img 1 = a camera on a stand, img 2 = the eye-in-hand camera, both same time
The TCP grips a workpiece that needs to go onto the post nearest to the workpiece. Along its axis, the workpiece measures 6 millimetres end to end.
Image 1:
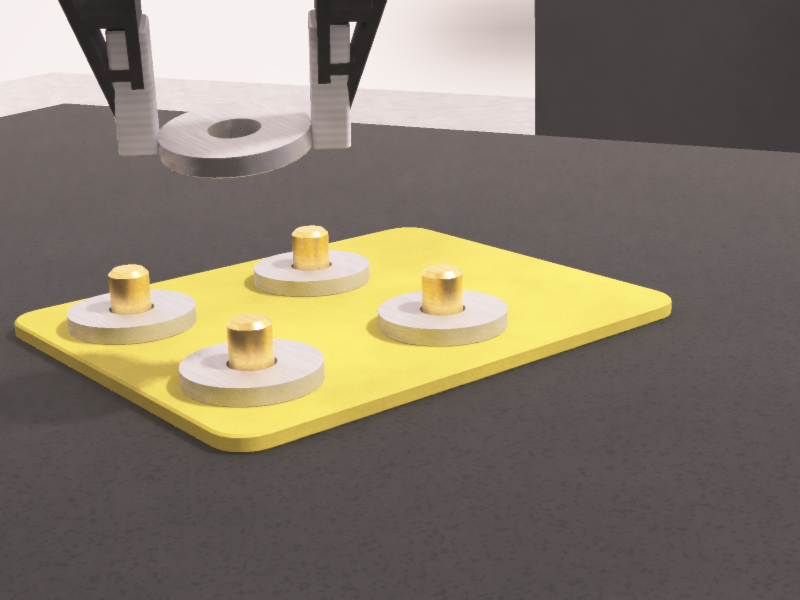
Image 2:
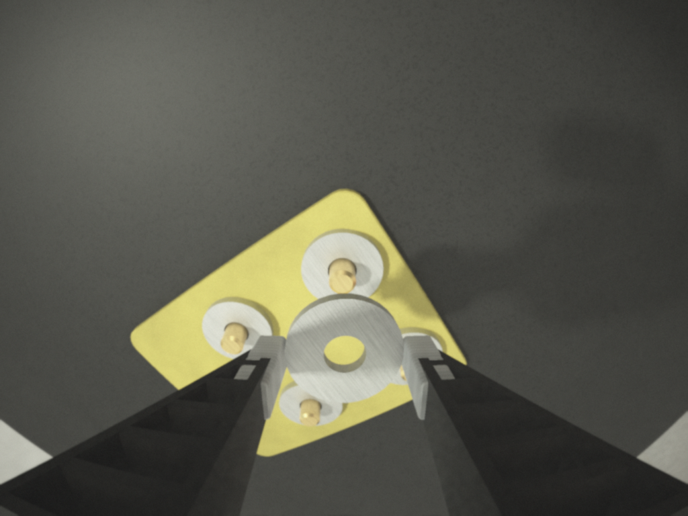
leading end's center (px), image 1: (236, 148)
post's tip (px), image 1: (248, 318)
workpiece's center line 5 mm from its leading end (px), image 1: (234, 130)
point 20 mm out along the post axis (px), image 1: (244, 247)
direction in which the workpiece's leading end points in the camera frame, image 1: [0.06, 0.88, 0.48]
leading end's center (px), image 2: (343, 347)
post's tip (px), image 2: (342, 284)
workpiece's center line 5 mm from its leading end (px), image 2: (344, 353)
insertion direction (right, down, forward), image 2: [-0.01, -0.42, 0.91]
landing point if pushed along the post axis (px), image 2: (342, 280)
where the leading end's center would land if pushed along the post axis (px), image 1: (248, 319)
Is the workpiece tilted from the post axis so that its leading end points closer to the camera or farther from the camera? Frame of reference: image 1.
farther
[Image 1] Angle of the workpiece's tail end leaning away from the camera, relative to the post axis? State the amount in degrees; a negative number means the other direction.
-11
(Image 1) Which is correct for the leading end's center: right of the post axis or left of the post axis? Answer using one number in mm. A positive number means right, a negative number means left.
0
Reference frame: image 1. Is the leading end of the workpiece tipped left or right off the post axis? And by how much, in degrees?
right, 3 degrees
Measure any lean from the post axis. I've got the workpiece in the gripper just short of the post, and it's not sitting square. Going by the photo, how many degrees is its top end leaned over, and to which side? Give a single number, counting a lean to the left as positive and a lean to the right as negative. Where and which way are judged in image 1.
3°
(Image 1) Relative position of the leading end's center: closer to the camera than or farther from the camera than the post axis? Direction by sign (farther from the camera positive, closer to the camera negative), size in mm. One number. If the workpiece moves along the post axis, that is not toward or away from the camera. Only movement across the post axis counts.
-2
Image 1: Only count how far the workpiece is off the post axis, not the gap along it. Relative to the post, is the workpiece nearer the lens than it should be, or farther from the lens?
Nearer
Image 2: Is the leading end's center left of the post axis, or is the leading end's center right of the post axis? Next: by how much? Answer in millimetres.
0 mm
